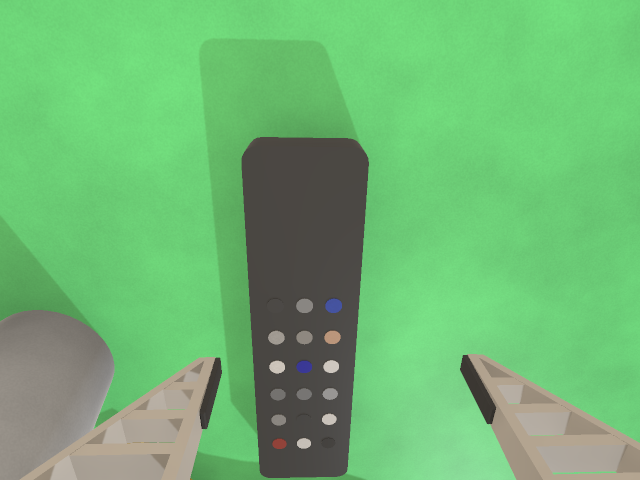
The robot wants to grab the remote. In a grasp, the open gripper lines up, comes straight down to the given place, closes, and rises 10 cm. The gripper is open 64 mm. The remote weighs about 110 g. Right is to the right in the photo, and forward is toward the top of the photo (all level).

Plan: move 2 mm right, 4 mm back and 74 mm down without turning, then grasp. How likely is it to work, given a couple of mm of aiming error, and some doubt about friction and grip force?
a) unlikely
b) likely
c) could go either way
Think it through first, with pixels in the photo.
Open fingertips: (259, 255) and (406, 255)
Their height above the table: 1 mm
Way in: a finger hits the remote at (254, 268).
Answer: a
